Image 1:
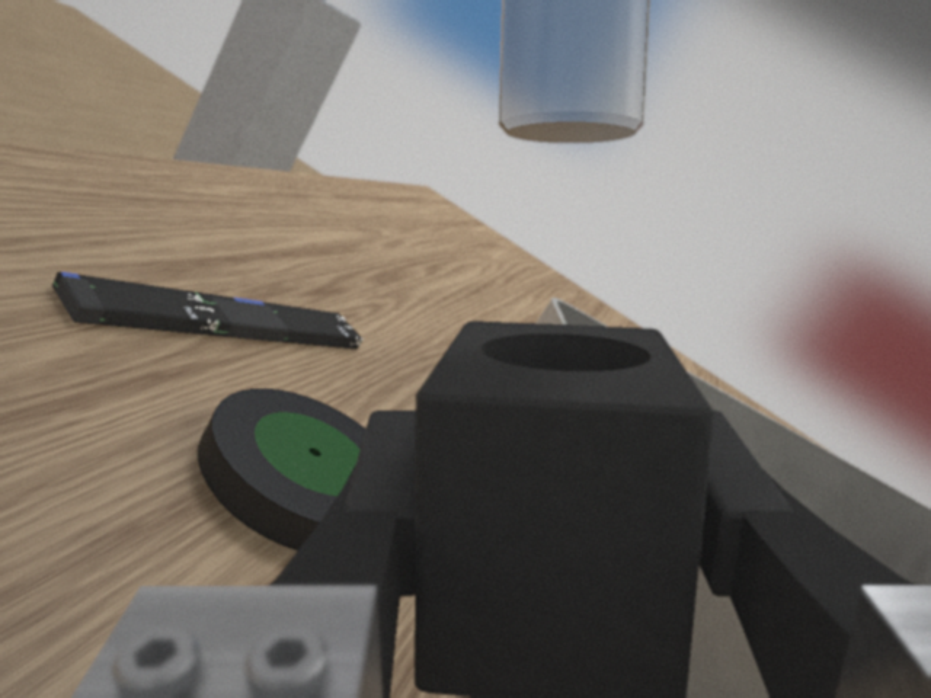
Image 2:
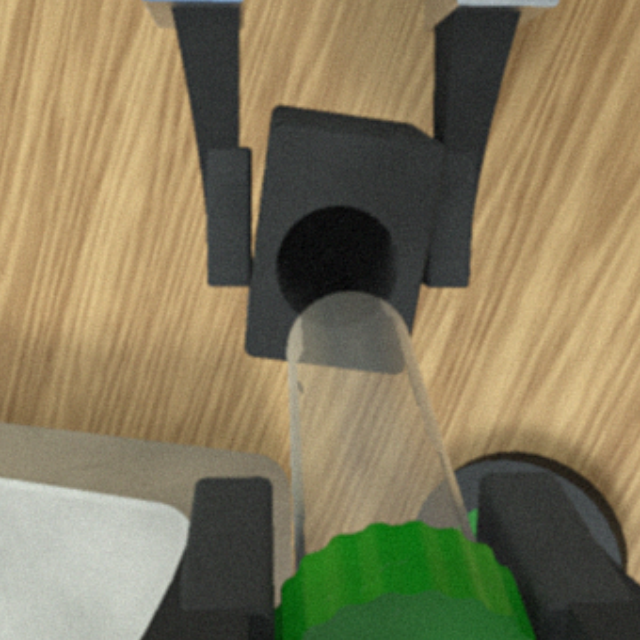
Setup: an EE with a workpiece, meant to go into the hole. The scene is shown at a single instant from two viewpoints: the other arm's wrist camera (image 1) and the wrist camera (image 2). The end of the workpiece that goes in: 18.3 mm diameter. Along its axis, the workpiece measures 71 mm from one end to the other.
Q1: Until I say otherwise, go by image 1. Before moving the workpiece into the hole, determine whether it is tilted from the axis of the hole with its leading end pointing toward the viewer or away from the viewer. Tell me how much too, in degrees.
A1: Toward, 5.7°

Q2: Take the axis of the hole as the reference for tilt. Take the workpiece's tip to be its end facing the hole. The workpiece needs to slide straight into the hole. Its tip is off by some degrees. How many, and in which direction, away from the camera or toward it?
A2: 5.7 degrees, toward the camera.

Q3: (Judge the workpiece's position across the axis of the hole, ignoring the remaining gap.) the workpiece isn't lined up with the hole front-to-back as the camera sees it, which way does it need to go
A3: forward, toward the camera

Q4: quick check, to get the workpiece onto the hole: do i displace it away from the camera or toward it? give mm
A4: toward the camera, 5.5 mm

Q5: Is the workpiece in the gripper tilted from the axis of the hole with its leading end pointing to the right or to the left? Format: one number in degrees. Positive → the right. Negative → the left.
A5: 0.5
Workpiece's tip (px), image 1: [569, 133]
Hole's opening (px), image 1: [564, 350]
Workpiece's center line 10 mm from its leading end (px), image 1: [573, 51]
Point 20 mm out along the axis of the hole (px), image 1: [572, 190]
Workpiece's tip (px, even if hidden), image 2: [348, 346]
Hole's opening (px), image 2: [337, 267]
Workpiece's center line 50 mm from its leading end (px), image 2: [383, 546]
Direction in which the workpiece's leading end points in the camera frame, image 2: [-0.01, -0.46, 0.89]
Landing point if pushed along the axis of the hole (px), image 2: [335, 298]
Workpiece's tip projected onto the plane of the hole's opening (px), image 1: [560, 341]

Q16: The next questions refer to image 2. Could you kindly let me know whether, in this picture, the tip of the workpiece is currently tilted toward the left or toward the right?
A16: The tip is tilted toward the right.

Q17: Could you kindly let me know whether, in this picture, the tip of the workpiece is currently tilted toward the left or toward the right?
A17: The tip is tilted toward the right.

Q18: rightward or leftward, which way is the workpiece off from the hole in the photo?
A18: leftward

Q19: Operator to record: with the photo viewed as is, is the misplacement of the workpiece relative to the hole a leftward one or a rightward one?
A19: Leftward

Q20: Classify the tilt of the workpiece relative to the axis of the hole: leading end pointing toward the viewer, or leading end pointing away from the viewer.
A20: Toward

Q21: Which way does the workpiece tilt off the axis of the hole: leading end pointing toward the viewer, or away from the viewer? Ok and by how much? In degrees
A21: Toward, 5.4°
